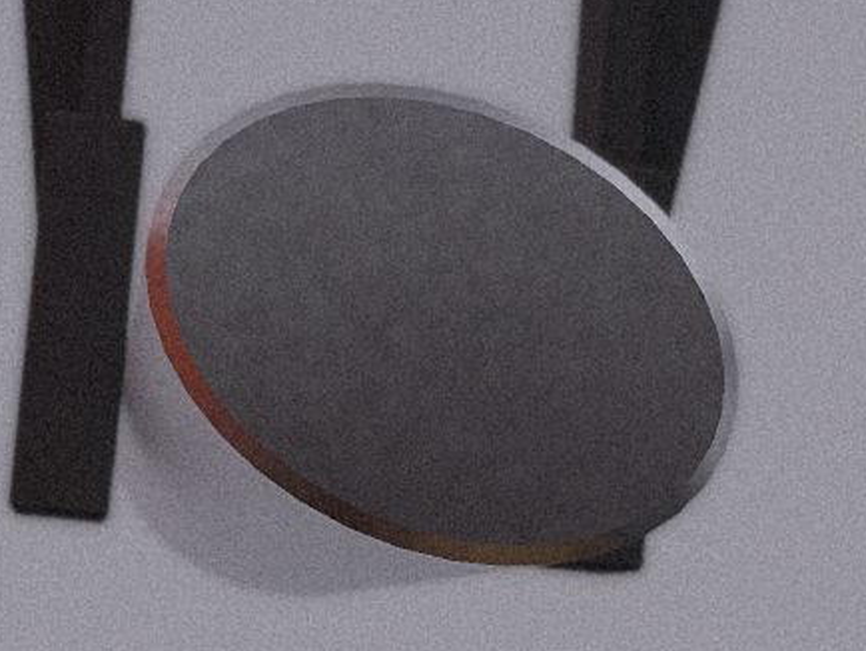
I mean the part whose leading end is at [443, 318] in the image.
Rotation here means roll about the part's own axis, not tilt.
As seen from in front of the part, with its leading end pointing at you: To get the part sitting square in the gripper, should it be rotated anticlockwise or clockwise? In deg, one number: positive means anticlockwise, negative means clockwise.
+19

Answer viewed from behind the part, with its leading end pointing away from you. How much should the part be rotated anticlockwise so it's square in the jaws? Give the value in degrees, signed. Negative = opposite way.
-19

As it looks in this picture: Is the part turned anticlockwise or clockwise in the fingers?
clockwise
